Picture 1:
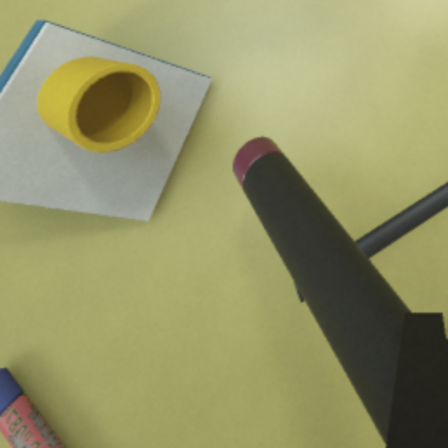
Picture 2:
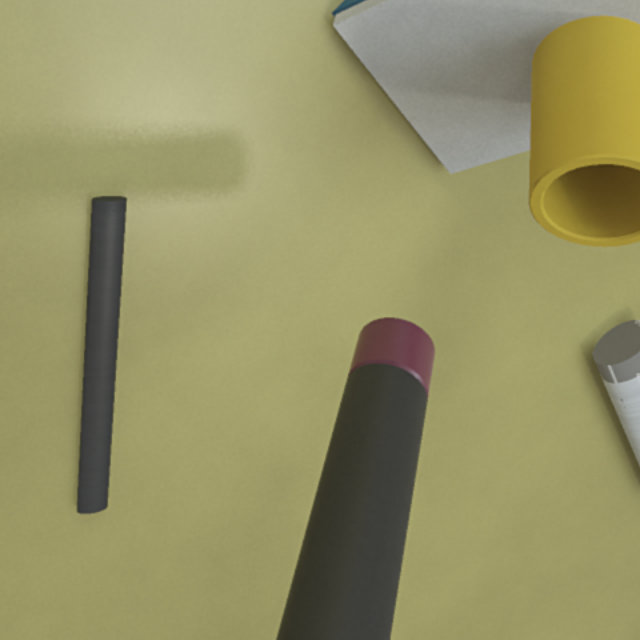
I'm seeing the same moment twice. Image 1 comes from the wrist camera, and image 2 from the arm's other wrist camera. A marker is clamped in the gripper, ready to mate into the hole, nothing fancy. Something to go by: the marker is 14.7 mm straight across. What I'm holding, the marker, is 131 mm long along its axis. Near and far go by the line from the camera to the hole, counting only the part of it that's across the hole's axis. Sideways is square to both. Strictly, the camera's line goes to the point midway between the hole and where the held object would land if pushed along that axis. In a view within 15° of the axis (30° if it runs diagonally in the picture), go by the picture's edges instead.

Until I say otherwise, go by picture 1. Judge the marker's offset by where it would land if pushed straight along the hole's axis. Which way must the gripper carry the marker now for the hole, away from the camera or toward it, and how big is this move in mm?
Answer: Toward the camera, 39.1 mm.
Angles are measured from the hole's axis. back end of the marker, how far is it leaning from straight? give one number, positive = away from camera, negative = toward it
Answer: -6°
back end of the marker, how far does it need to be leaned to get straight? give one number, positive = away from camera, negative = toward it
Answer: +6°
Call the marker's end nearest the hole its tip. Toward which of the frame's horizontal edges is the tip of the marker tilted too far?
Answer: Toward the top edge
